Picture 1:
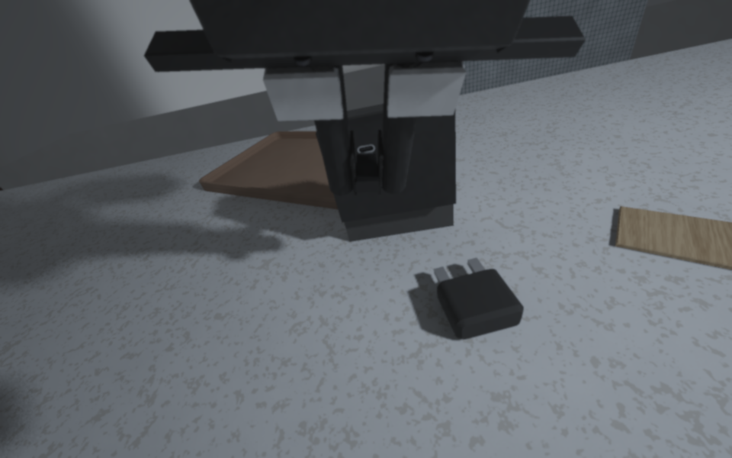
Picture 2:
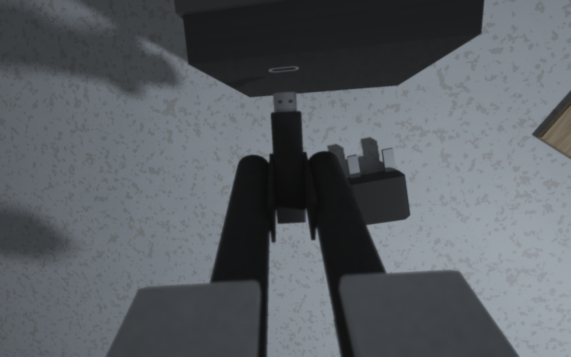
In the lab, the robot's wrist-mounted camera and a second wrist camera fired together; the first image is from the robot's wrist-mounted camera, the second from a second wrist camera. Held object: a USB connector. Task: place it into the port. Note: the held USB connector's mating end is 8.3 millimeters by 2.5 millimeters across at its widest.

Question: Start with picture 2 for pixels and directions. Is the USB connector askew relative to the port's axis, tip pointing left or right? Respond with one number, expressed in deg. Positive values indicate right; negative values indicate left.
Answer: 0
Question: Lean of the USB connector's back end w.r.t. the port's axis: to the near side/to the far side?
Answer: Near side
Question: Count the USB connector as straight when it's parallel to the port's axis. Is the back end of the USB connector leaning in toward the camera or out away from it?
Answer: toward
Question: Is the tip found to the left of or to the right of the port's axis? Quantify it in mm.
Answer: 0.0 mm
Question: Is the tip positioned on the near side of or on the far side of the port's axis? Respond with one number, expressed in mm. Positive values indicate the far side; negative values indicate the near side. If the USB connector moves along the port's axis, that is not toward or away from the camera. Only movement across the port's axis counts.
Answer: -0.3
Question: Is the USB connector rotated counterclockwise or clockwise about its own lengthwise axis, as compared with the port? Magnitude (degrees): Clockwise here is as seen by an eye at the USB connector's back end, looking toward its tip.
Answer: Clockwise, 9°
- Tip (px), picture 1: [366, 154]
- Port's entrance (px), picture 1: [366, 149]
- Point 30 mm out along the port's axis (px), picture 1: [367, 172]
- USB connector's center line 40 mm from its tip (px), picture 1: [367, 181]
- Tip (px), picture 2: [284, 92]
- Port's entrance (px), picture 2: [283, 69]
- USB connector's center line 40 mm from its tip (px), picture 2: [290, 204]
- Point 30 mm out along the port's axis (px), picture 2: [288, 155]
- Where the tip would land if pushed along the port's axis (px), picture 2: [283, 69]
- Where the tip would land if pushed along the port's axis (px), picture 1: [366, 148]
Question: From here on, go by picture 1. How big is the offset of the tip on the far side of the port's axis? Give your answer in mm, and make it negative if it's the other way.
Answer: -0.3
